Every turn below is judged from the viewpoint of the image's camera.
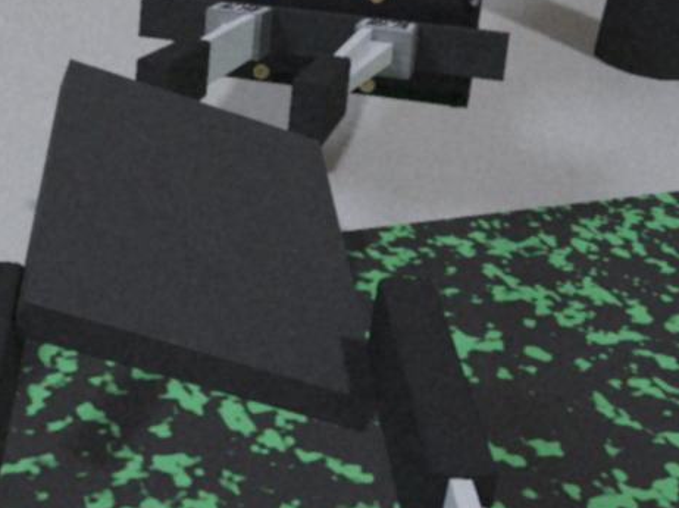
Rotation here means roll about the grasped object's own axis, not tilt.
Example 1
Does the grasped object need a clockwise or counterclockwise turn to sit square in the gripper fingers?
counterclockwise
